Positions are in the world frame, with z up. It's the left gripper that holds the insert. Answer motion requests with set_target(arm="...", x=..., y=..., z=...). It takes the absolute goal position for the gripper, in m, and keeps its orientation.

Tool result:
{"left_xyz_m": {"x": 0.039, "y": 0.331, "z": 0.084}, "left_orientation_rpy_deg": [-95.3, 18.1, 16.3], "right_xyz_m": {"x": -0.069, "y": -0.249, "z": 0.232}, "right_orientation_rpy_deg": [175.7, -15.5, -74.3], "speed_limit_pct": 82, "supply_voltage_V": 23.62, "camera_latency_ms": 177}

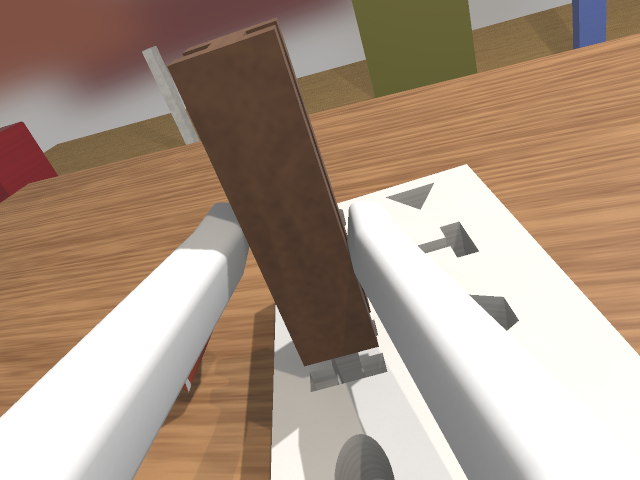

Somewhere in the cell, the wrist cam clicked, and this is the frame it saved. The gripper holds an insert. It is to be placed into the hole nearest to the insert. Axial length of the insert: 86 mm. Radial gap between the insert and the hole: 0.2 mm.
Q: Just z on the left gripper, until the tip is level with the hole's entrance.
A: set_target(arm="left", x=0.039, y=0.331, z=0.078)
